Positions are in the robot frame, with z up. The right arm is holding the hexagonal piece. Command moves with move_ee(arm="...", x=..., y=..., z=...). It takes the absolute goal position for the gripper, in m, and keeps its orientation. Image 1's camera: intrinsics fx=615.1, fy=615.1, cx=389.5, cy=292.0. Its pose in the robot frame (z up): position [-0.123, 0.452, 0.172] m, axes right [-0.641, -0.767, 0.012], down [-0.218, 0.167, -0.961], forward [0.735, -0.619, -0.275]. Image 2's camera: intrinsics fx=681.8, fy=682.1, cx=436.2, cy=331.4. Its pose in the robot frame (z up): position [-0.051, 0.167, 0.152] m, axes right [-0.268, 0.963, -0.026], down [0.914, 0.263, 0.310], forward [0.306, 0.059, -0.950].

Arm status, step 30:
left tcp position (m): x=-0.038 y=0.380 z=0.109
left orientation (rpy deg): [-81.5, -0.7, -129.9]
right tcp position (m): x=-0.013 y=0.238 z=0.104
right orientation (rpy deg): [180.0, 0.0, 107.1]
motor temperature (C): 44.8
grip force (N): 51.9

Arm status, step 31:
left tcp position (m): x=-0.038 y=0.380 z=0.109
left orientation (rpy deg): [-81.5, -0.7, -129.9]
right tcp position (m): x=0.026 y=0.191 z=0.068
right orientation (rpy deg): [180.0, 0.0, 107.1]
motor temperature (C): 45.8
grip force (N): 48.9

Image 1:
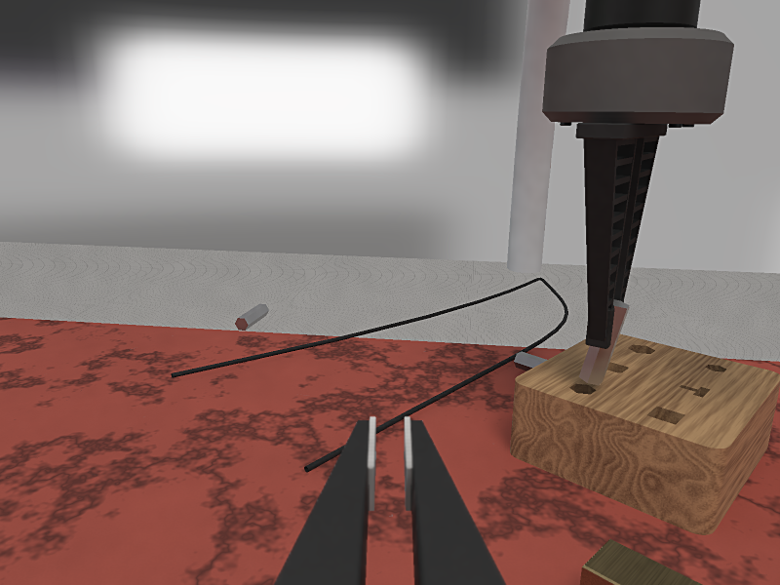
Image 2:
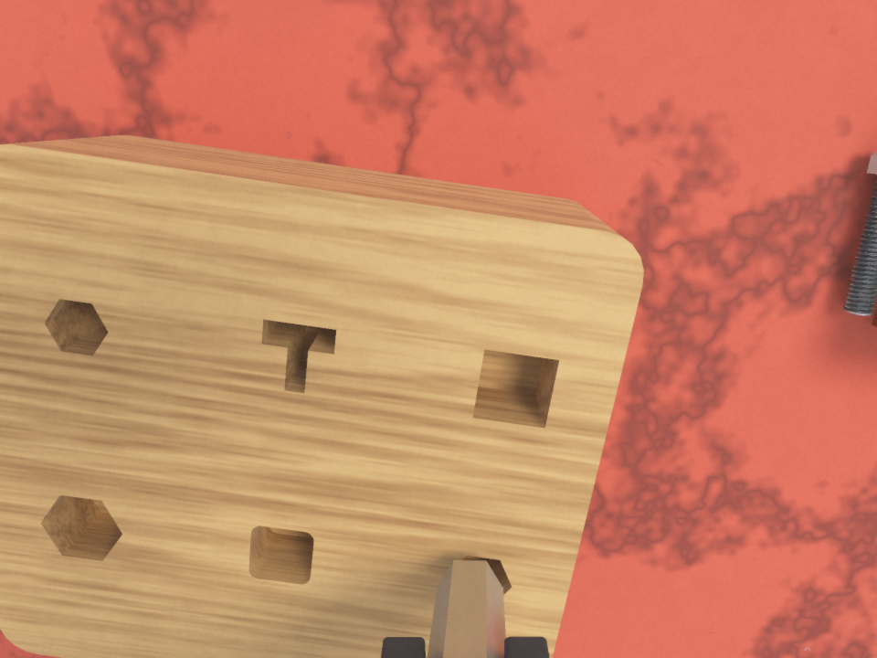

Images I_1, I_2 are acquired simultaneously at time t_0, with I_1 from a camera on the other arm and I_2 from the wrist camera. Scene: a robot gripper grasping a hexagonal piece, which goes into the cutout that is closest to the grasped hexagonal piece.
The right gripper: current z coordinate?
0.068 m
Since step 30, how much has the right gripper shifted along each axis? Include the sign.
x=0.039 y=-0.047 z=-0.036
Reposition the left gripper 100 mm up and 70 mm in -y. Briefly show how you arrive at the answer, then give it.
Now at x=-0.038 y=0.380 z=0.109
Move by x=0.000 y=-0.070 z=0.100
x: -0.038 + 0.000 = -0.038
y: 0.380 - 0.070 = 0.310
z: 0.109 + 0.100 = 0.209
Answer: move_ee(arm="left", x=-0.038, y=0.310, z=0.209)
